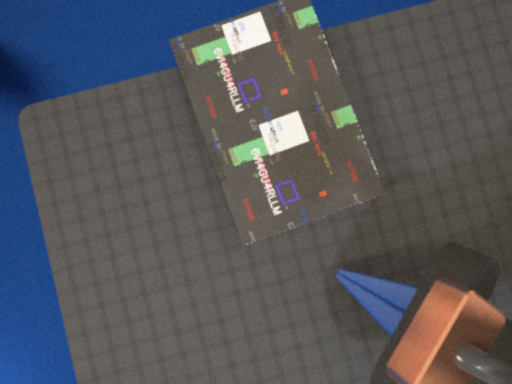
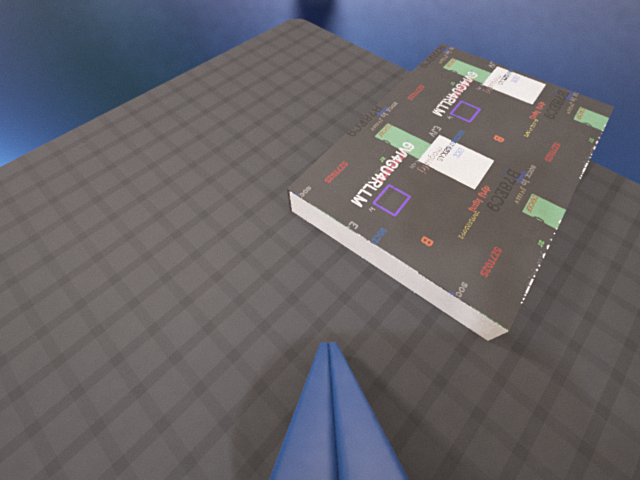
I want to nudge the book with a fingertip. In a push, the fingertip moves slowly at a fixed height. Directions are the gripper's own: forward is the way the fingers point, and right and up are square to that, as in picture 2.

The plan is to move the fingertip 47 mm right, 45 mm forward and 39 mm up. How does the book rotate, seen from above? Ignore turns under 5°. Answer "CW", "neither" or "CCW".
neither

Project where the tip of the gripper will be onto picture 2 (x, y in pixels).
(403, 243)

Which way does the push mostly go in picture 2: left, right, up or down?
up
